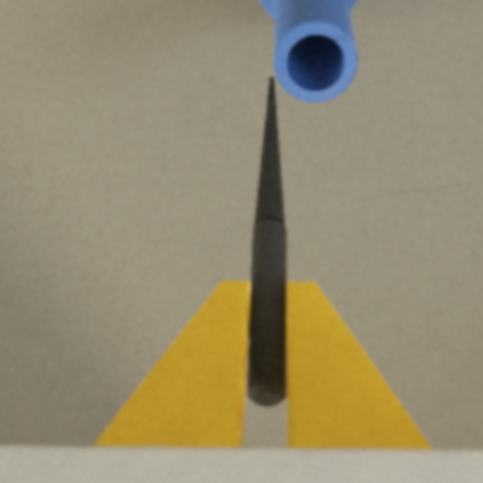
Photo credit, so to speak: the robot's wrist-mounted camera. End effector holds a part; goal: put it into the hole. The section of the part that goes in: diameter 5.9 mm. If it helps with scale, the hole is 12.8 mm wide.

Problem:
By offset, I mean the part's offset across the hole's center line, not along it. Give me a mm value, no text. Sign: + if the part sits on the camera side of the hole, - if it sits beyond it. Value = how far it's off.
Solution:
-0.9

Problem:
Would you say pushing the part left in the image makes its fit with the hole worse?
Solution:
Yes

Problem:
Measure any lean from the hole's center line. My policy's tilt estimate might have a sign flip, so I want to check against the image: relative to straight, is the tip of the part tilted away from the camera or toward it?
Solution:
The tip is tilted toward the camera.

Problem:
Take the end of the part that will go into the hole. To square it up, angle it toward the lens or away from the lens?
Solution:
Away from the lens

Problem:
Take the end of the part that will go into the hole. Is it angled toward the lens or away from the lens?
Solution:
Toward the lens
